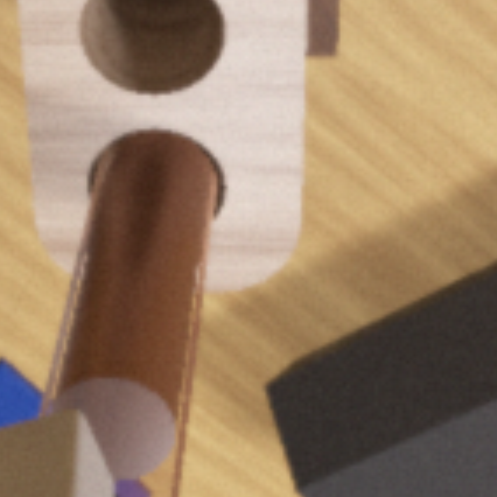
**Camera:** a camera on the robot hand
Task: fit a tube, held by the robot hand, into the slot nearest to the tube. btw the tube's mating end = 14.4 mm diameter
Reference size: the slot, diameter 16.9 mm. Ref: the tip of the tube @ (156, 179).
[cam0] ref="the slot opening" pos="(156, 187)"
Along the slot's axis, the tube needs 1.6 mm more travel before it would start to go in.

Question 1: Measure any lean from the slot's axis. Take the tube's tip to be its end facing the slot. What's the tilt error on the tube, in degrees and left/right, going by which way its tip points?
2° right
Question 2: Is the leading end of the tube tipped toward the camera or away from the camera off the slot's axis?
Away
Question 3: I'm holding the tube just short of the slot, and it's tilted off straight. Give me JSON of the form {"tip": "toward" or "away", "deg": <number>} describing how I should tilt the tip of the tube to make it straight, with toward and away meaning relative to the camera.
{"tip": "toward", "deg": 5}
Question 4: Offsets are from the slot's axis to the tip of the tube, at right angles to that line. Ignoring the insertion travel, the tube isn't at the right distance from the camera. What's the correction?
Move it farther from the camera.
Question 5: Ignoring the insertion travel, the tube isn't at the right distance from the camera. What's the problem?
It's too close to the camera.
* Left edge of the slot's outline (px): (87, 179)
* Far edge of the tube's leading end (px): (151, 226)
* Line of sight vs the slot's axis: 35 deg
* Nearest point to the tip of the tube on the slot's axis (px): (155, 194)
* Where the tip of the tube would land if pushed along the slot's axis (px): (157, 172)
